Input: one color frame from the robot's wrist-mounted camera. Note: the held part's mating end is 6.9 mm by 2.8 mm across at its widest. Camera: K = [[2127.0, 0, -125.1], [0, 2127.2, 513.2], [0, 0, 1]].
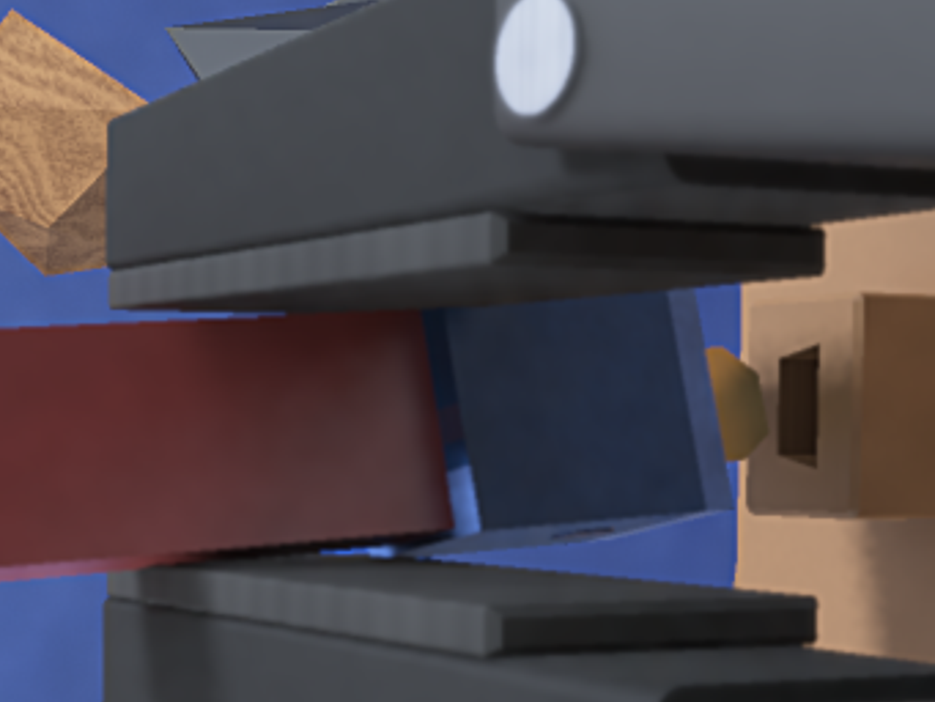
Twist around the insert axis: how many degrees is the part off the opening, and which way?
12°, counterclockwise

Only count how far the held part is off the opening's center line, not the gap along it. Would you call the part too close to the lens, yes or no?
No

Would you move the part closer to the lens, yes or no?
Yes

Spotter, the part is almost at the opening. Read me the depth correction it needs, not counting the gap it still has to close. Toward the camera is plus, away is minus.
+2 mm

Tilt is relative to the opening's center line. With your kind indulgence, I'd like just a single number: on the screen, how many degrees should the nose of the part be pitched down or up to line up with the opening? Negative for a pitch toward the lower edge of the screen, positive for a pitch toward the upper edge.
-4°

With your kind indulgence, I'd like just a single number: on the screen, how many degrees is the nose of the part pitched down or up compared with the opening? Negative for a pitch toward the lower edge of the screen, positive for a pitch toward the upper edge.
+4°
